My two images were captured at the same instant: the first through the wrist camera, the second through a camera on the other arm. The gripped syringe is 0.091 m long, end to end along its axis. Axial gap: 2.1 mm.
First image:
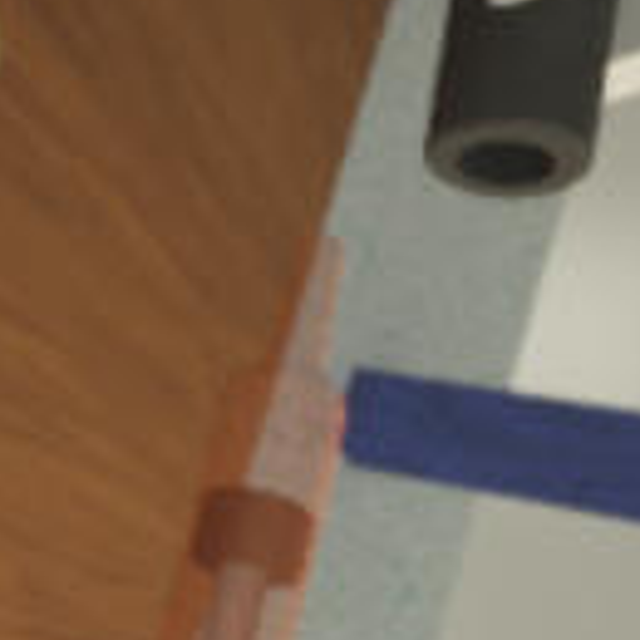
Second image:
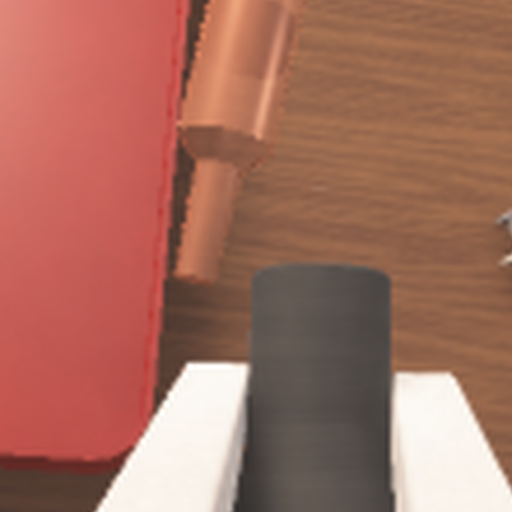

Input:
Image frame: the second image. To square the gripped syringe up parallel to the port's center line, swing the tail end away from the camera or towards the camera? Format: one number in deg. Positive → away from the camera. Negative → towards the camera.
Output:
-1

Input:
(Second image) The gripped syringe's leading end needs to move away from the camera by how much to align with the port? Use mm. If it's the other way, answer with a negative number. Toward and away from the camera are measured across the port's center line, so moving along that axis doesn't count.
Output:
-16.5

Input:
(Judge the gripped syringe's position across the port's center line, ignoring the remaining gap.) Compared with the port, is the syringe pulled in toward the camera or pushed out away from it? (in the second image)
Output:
Pushed out

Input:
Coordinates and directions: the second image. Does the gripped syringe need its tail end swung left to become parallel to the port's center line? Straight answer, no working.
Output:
yes

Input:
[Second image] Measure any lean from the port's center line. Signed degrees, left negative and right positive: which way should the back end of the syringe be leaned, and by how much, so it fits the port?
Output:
-9°

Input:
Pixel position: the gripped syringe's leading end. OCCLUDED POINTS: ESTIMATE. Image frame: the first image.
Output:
[321, 244]

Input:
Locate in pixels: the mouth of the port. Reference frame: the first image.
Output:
[505, 164]

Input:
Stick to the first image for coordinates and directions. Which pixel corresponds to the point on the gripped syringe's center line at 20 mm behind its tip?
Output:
[275, 439]

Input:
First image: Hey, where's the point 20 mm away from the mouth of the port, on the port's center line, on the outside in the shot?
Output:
[465, 409]

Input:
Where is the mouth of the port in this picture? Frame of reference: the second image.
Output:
[321, 275]

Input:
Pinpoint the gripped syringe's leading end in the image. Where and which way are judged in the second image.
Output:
[194, 279]

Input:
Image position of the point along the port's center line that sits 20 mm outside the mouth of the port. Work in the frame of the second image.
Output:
[325, 77]

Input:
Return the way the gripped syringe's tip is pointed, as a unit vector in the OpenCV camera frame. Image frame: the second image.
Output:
[-0.19, 0.94, -0.28]

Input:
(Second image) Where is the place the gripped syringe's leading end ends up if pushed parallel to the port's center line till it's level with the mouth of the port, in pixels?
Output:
[193, 299]

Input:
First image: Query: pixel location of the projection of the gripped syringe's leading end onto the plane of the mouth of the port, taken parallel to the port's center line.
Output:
[325, 223]
